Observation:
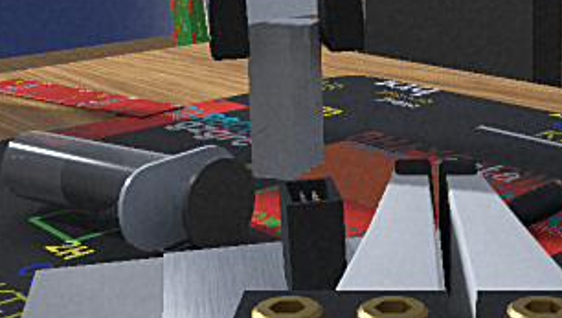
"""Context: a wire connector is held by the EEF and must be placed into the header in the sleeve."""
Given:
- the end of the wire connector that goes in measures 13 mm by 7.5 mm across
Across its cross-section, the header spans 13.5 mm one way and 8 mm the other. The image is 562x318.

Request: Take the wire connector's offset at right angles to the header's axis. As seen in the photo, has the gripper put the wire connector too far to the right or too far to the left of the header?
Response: It has put it too far to the left.

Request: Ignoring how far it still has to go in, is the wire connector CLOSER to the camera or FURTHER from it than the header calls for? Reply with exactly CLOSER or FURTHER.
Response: CLOSER

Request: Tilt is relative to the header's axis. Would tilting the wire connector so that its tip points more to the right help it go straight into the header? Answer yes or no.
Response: yes

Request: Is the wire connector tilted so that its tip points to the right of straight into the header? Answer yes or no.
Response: no

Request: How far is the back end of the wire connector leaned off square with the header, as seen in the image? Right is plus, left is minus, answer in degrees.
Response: 2°
